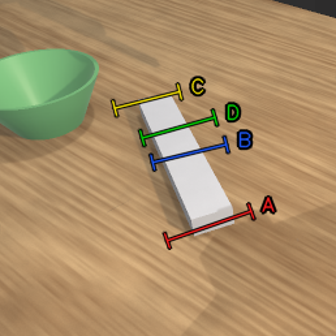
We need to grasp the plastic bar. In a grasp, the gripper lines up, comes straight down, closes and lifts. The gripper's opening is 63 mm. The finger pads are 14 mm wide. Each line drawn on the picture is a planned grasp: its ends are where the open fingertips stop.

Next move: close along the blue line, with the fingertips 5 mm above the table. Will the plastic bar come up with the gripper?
Yes.
